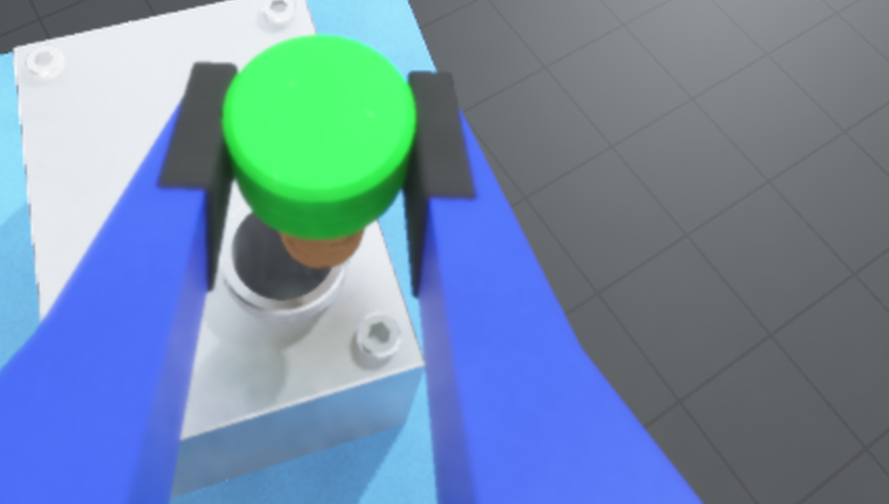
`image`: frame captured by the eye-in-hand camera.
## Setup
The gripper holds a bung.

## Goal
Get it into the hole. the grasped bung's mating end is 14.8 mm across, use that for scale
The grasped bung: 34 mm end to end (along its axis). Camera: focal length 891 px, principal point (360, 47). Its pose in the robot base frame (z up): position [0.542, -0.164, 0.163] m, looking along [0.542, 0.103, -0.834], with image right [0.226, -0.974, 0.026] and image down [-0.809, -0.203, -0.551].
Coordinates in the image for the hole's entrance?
(283, 248)
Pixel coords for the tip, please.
(322, 228)
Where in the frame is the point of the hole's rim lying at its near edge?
(287, 300)
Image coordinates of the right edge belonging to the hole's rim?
(336, 243)
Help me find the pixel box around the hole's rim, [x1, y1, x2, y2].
[231, 199, 335, 300]
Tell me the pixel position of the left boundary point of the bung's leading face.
(281, 232)
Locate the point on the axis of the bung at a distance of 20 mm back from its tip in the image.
(320, 165)
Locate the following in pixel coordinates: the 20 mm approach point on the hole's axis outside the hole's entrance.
(276, 192)
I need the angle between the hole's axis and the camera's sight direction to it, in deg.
21 deg
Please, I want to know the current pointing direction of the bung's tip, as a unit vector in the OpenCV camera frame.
[-0.02, 0.55, 0.84]
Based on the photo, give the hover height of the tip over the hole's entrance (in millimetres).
10.0 mm
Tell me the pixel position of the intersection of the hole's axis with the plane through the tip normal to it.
(280, 222)
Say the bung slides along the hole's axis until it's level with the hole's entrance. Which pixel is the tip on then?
(323, 254)
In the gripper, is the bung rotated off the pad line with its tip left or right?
right
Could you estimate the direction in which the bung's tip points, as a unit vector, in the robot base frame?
[0.00, 0.00, -1.00]
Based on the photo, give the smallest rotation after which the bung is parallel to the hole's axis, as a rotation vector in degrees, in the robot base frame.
[0, 0, 0]
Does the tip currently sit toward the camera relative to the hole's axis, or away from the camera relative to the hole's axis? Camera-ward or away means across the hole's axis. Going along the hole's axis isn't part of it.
toward
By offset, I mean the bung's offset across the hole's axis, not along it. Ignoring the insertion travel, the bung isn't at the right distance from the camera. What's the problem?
It's too close to the camera.
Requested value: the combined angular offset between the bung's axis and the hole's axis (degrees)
0 deg
